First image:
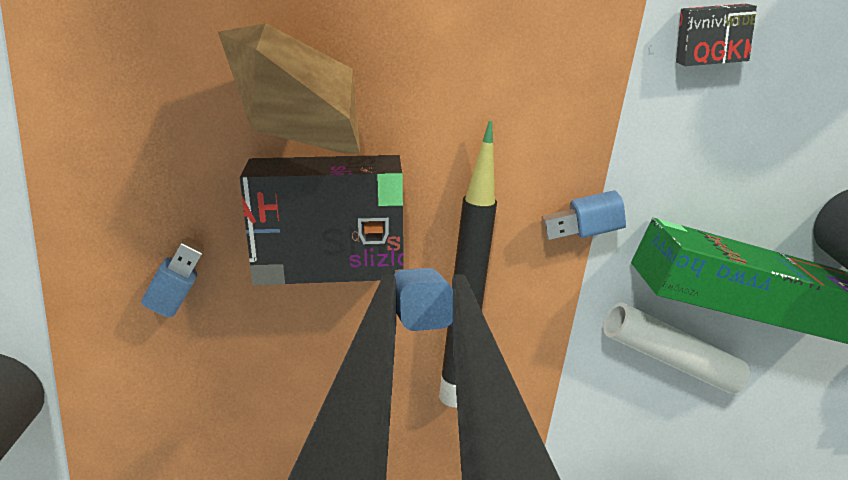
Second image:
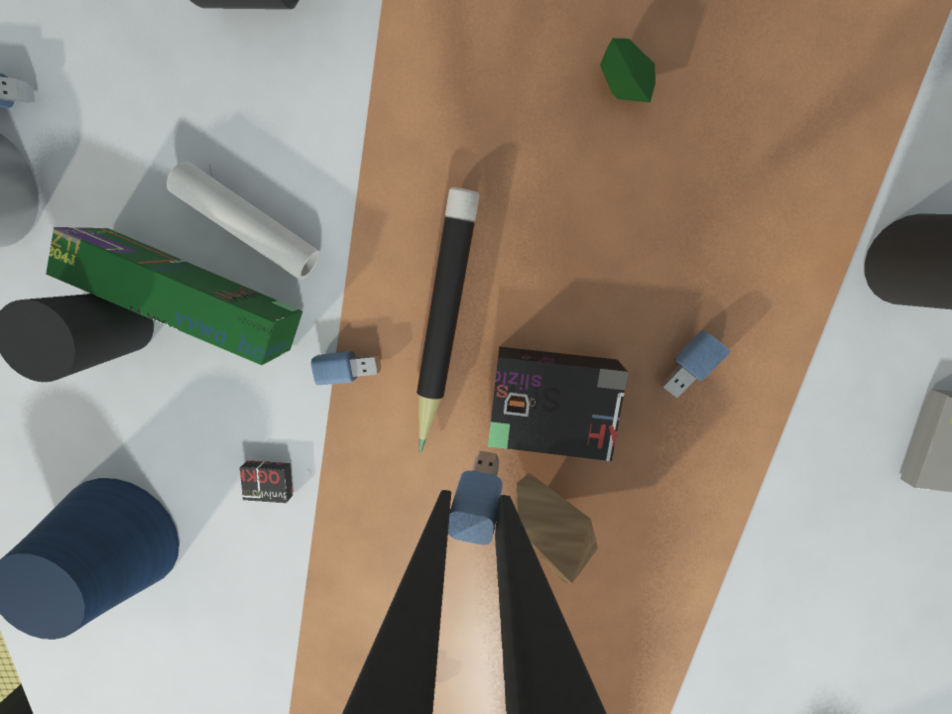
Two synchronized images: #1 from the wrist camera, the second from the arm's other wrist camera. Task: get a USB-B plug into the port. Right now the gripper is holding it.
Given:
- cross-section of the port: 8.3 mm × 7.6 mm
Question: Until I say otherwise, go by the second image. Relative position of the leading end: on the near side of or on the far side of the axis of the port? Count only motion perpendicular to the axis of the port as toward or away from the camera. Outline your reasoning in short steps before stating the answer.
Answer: The second image: leading end at (487, 459), port at (517, 404)
The first image: leading end at (409, 281), port at (373, 231)
Let g be the gap along the axis, d the offset away from the second image's camera, and s the offset to the right in the second image
s ≈ -10.2 mm
In the second image it looks 18.3 mm out along the axis: 0.34 g + 0.94 d + 0.07 s = 18.3
In the first image it looks 14.5 mm out along the axis: 0.41 g - 0.91 d + 0.07 s = 14.5
Solving: g = 45.5 mm, d = 3.8 mm
=> far side
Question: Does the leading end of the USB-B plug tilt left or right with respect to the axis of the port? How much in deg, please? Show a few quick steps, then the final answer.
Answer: Leading end at (487, 459)
20 mm back along its center line: (476, 504)
If it were straight, that would be at (484, 490)
The difference has a component of 7.8 px left
At about 3.36 px/mm, that's 7.8 / 3.36 = 2.3 mm
Its back end leans asin(2.3 / 20) = 7° that way, so its leading end points right
=> right, 7°
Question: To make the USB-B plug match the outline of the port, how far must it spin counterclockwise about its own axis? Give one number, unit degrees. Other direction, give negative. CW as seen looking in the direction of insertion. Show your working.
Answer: Across its leading end, its midline runs from (476, 457) to (499, 461)
Matched to the port, that would run from (476, 457) to (499, 461)
So it's rolled about 0°
=> 0
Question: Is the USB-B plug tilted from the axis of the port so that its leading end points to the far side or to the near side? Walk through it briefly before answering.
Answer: Leading end at (487, 459)
20 mm back along its center line: (476, 504)
If it were straight, that would be at (484, 490)
The difference has a component of 16.2 px to the far side
At about 3.01 px/mm, that's 16.2 / 3.01 = 5.4 mm
Its back end leans asin(5.4 / 20) = 16° that way, so its leading end points to the near side
=> near side
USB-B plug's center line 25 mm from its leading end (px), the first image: (424, 302)
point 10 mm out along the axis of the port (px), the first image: (373, 243)
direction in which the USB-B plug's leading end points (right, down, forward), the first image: [-0.17, -0.15, 0.97]
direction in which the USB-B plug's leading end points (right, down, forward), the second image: [0.20, -0.49, 0.85]
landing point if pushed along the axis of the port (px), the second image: (492, 411)
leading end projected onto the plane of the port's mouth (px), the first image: (401, 218)
